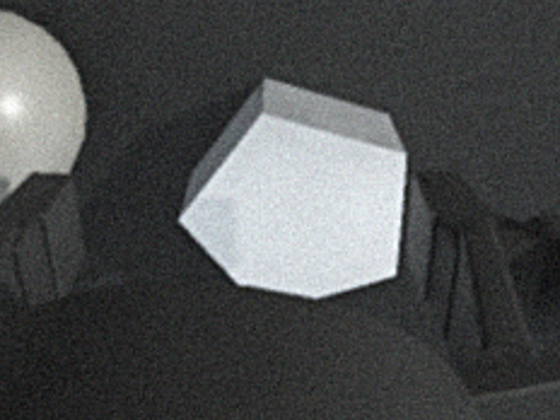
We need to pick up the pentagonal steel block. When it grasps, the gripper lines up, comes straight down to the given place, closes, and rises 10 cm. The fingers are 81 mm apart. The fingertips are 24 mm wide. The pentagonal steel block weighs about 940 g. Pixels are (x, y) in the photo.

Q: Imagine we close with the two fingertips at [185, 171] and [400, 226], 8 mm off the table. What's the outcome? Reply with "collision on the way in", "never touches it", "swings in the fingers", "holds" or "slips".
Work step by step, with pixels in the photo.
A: Way in: clear.
The fingers overlap it by 26 mm from their tips.
Width at the pads: 73 mm
Once gripped, the pads press on it head-on.
Weight: about 940 g
Center of mass: [300, 195], 8 mm horizontally from the middle of where it's gripped
The pads can hold that.
Answer: holds
